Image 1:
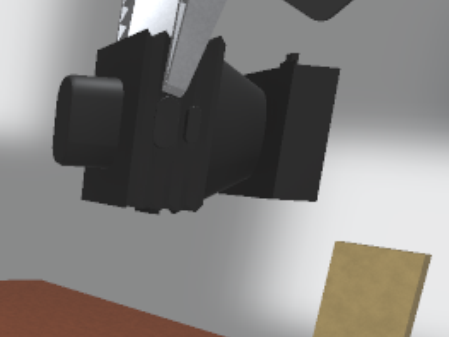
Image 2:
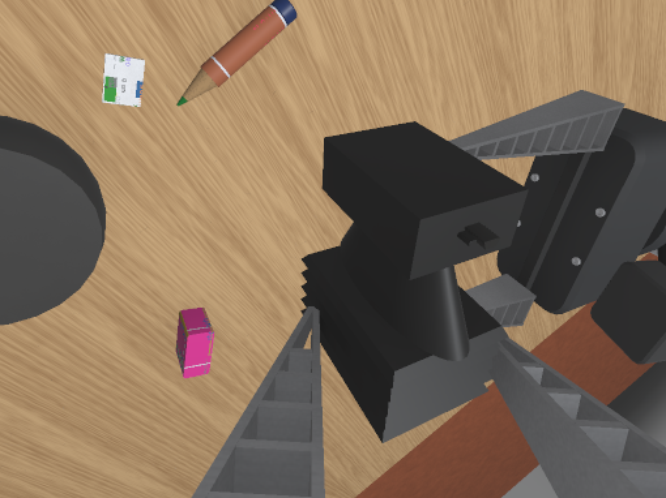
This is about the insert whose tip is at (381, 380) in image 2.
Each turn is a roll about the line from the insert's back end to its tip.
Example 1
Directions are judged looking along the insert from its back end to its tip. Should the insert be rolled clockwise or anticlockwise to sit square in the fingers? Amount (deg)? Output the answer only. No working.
27° clockwise

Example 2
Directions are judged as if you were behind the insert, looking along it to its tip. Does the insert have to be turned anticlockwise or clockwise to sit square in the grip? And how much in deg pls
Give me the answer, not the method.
27° clockwise
